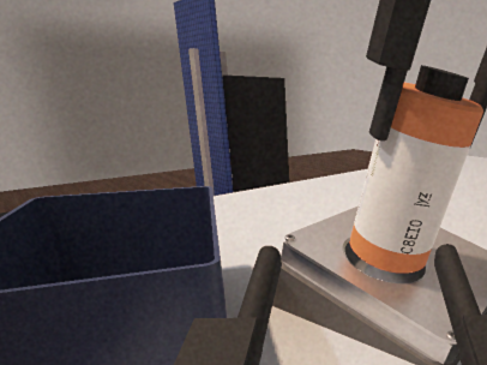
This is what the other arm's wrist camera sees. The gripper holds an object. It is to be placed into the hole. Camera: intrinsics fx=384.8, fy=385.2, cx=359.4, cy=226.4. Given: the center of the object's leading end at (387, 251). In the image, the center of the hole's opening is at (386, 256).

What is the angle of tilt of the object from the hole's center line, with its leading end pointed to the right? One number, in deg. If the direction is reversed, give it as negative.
0
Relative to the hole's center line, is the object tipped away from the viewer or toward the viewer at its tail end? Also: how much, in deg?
0°
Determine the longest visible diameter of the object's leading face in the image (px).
73
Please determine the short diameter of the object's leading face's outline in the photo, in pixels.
36
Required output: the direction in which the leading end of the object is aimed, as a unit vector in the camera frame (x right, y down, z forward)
[-0.23, 0.86, 0.45]
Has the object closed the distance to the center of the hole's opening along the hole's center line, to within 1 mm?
No
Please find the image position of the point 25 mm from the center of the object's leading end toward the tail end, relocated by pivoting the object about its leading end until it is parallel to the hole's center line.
(397, 219)
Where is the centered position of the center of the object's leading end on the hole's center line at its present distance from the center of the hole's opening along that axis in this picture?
(387, 251)
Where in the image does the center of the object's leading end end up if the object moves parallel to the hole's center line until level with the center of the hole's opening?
(386, 256)
